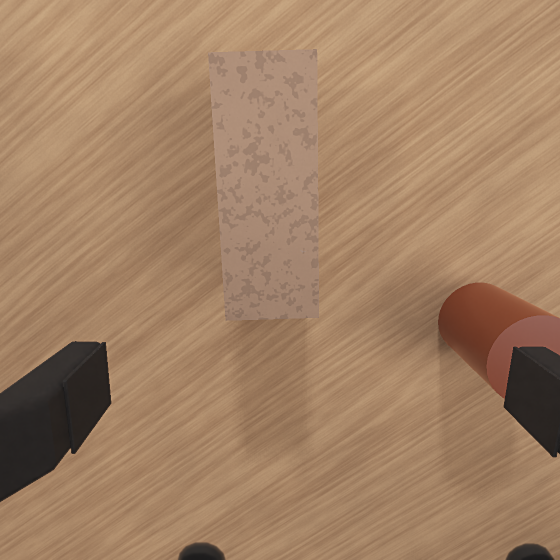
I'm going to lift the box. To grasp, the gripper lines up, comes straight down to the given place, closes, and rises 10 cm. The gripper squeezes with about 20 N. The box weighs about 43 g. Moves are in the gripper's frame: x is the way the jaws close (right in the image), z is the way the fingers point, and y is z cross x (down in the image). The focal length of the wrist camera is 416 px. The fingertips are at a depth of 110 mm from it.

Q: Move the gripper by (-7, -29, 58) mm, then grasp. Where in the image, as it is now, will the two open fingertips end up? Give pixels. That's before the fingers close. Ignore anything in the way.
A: (142, 232) and (418, 236)

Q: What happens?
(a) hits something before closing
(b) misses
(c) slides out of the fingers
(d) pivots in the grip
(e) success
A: e

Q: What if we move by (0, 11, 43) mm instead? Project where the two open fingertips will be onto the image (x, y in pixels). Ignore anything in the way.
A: (156, 346) and (440, 349)

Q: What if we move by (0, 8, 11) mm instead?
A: (125, 379) and (484, 383)

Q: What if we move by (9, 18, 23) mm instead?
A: (168, 391) and (488, 394)

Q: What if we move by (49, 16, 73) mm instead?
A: (285, 332) and (521, 335)

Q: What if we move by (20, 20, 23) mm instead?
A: (202, 397) and (521, 400)
